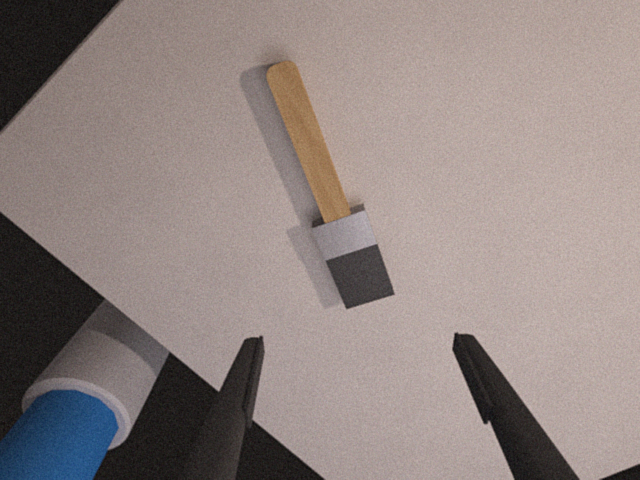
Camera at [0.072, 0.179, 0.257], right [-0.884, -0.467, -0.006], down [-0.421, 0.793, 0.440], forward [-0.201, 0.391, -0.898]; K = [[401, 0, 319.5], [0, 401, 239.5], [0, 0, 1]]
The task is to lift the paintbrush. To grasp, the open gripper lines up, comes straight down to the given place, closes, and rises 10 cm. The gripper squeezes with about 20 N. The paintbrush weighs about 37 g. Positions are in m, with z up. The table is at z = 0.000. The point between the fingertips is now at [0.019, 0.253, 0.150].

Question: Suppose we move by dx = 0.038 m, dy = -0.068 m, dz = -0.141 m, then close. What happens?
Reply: A finger hits the paintbrush on the way in.

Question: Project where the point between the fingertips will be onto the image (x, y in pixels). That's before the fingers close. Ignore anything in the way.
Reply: [340, 70]

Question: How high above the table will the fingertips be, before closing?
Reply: 0.009 m
